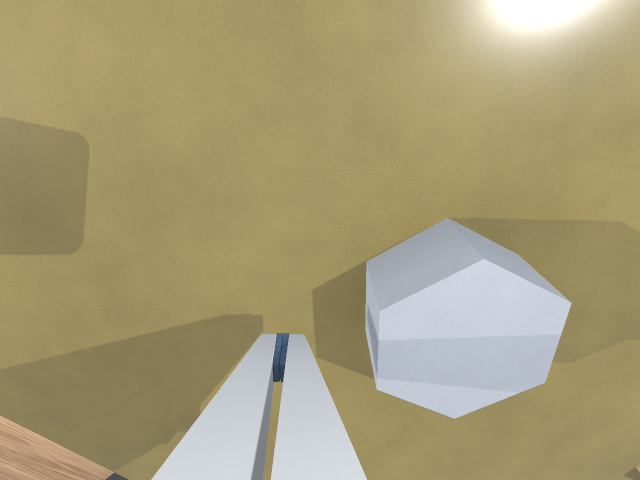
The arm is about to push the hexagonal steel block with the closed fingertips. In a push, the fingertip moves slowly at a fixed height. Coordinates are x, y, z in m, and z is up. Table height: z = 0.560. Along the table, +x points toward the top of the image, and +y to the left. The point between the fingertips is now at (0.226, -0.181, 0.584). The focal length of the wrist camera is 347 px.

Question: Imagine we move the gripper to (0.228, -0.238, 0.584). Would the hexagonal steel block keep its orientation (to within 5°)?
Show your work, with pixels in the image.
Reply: The push goes from (283, 341) to (448, 335).
In the image, it goes mostly right.
The center of mass is at (451, 318). Projected to the push's height, it's at (459, 334).
The push's line passes through the center of mass.
Pushing right, through the center of mass, slides it with almost no turn.
Answer: Yes.
